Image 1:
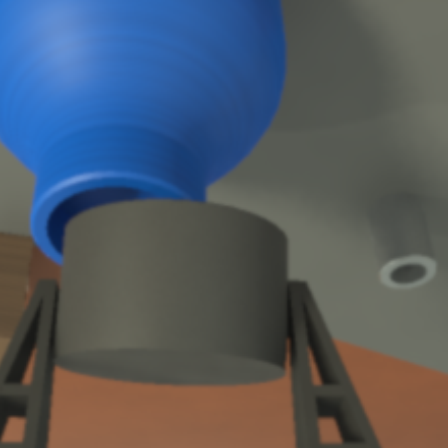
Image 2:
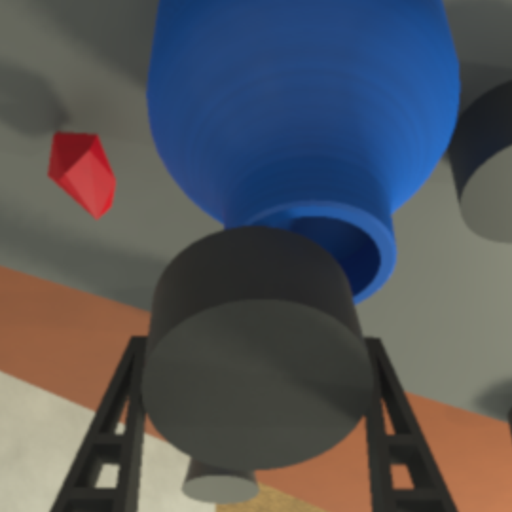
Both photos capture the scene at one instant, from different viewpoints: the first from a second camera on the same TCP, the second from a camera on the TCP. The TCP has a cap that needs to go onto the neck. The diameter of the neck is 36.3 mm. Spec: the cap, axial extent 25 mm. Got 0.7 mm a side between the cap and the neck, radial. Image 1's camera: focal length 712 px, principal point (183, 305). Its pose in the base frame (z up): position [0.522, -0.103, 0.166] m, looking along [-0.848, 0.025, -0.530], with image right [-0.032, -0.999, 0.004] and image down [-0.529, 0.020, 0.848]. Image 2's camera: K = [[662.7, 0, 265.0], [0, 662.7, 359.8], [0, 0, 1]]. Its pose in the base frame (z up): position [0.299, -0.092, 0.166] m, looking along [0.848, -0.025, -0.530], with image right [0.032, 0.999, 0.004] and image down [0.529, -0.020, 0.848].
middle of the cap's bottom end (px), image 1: (176, 241)
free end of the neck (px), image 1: (119, 234)
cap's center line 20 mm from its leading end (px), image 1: (171, 343)
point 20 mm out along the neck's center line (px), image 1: (114, 318)
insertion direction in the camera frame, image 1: [0.00, -0.85, 0.53]
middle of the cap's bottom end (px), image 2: (252, 314)
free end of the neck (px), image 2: (309, 266)
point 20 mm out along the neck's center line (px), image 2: (313, 347)
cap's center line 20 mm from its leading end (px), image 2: (257, 376)
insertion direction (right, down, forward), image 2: [0.00, -0.85, 0.53]
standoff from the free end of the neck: 7.1 mm
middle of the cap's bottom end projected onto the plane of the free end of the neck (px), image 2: (253, 288)
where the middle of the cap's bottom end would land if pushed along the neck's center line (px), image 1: (176, 212)
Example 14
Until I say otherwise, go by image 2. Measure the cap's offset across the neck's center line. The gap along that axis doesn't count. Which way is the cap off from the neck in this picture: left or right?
left
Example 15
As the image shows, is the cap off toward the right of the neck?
No
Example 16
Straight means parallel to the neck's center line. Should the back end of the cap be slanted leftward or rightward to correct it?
It should be slanted leftward.
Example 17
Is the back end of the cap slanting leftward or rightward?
It slants rightward.
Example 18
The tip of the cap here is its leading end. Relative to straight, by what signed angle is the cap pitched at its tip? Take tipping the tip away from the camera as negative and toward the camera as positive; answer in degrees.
-18.0°
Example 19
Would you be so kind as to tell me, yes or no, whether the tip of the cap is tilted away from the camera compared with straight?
Yes
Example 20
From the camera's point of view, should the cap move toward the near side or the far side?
Toward the near side.
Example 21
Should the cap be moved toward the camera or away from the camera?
toward the camera
